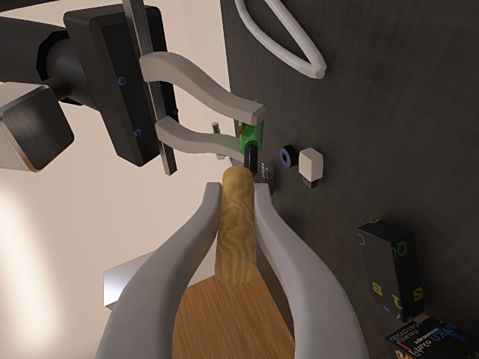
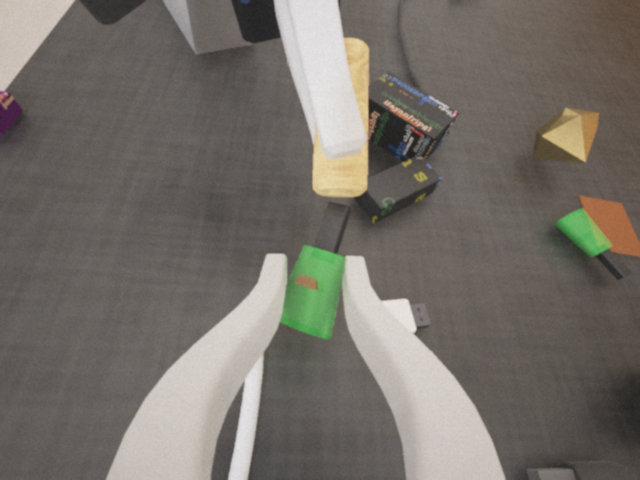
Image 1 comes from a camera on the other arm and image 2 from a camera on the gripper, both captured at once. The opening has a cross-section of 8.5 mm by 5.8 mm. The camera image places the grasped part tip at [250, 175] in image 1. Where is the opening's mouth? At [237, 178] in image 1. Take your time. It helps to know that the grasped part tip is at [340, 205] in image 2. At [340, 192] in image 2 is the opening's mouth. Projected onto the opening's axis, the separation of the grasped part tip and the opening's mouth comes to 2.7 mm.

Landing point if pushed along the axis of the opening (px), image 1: [250, 179]
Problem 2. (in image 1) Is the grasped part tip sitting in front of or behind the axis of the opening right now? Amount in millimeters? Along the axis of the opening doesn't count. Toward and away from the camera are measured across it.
0.6 mm behind
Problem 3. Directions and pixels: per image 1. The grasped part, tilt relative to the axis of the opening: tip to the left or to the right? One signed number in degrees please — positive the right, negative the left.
-2
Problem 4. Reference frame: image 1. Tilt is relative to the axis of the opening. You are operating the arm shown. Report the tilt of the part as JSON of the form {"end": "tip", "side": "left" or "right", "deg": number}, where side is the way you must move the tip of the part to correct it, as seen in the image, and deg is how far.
{"end": "tip", "side": "right", "deg": 2}
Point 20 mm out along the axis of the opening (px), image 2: [339, 255]
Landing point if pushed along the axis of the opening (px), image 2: [340, 197]
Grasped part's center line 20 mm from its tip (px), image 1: [251, 143]
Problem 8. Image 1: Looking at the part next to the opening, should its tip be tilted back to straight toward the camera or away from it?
Its tip should be tilted back toward the camera.
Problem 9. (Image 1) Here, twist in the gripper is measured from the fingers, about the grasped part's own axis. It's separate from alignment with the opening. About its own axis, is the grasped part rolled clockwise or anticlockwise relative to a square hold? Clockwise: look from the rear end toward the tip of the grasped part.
Anticlockwise
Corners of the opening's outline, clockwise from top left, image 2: [327, 189], [355, 190], [353, 195], [327, 194]
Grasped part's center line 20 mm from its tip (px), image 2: [321, 262]
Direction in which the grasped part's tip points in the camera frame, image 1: [-0.04, 0.86, -0.50]
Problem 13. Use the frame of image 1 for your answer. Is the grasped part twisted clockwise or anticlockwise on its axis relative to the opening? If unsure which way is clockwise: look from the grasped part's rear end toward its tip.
Anticlockwise
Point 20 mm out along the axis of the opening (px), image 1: [238, 153]
